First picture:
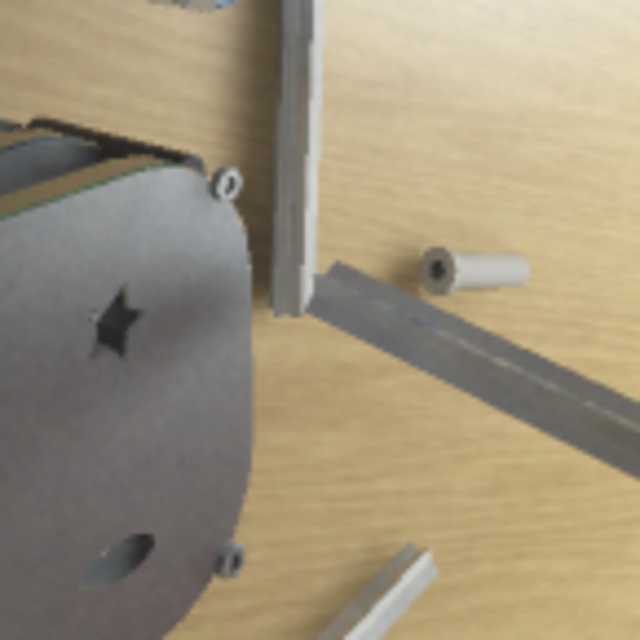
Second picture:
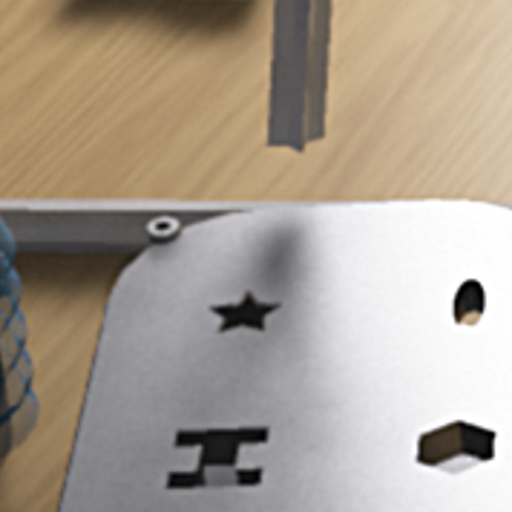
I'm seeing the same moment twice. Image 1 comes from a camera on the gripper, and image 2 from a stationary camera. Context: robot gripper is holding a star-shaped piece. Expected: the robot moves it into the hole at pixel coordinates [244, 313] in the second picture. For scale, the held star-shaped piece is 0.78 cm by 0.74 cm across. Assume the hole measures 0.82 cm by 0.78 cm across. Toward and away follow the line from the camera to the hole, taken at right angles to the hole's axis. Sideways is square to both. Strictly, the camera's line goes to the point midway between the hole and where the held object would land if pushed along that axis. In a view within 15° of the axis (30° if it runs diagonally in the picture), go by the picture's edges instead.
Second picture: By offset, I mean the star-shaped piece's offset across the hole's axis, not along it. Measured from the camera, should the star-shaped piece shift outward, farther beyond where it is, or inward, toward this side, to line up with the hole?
Inward

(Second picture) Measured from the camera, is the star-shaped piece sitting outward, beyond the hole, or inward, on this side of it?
Outward

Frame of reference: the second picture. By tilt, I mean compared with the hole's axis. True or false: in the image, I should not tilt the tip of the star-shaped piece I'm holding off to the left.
True

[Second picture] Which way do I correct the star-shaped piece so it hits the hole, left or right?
left

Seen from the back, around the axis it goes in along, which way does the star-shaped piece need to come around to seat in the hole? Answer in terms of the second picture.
Counterclockwise
